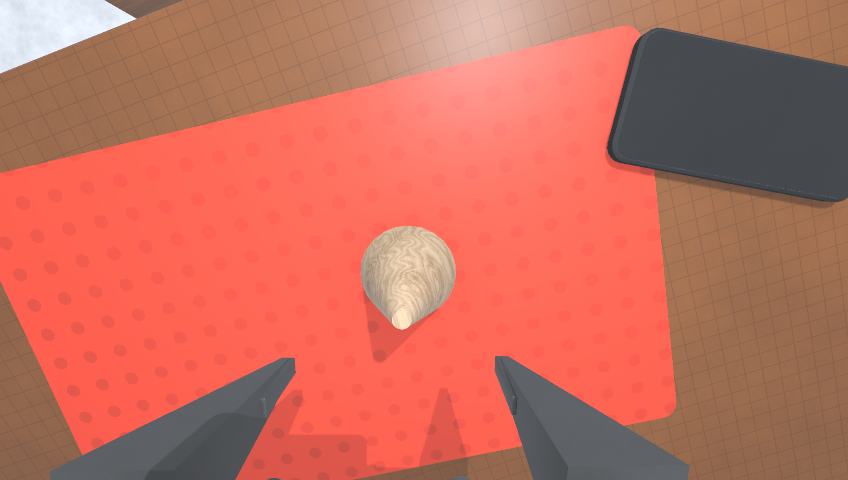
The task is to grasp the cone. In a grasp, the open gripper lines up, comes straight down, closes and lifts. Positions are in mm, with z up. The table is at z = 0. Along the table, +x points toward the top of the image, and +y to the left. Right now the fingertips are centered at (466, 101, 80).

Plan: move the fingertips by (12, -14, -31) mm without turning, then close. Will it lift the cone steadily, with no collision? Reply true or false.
true

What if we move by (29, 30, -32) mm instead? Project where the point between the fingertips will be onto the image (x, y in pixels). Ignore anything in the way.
(334, 267)

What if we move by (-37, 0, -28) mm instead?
(401, 401)

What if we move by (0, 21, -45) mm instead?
(360, 316)

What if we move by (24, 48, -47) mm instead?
(307, 269)
